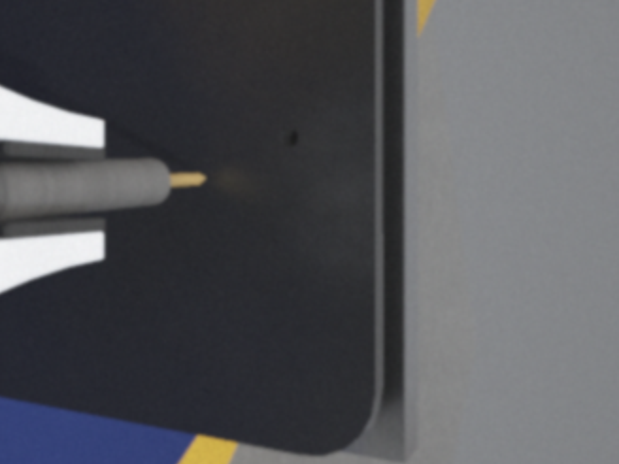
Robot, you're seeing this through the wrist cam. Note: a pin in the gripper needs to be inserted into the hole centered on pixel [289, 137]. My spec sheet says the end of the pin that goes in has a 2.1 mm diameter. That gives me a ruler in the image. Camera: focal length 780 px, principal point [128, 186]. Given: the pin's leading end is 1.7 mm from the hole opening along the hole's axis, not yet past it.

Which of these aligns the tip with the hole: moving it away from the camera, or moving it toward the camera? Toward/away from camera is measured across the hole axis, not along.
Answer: Toward
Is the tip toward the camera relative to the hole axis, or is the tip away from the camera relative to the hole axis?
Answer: Away
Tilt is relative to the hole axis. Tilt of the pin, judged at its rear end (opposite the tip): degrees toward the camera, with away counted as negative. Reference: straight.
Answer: -2°
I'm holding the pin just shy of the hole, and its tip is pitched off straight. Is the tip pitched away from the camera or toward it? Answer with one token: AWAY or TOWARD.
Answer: TOWARD
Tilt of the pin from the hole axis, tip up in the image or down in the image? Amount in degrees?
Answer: Up, 3°
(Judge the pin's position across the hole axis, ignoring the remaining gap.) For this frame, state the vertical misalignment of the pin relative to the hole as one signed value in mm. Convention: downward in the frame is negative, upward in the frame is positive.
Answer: -8.4 mm
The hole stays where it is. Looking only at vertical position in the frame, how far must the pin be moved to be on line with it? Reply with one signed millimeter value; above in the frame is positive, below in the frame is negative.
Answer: +8.4 mm
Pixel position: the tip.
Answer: [205, 178]
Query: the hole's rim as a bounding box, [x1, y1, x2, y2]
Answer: [280, 128, 298, 147]
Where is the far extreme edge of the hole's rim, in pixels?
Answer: [280, 137]
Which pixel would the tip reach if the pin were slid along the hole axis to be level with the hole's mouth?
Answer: [209, 178]
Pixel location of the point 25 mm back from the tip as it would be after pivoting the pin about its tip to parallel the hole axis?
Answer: [131, 176]
